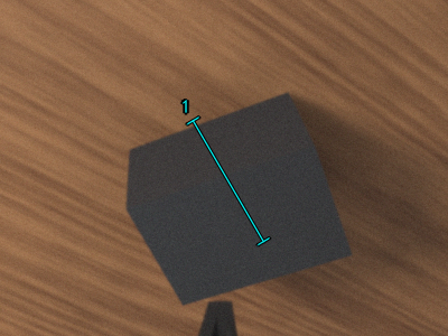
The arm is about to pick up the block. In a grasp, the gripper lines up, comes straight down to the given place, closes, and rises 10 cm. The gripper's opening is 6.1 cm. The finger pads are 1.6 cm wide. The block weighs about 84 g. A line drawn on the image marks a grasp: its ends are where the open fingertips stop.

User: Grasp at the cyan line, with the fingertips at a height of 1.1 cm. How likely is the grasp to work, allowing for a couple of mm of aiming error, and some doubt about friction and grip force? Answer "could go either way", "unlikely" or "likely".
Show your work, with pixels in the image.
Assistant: Open fingertips: (193, 120) and (263, 241)
Way in: clear.
The fingers overlap it by 2.1 cm from their tips.
Width at the pads: 4.8 cm
Once gripped, the pads press on it head-on.
Weight: about 84 g
Center of mass: (235, 199), 0.0 cm horizontally from the middle of where it's gripped
The pads can hold that.
Answer: likely
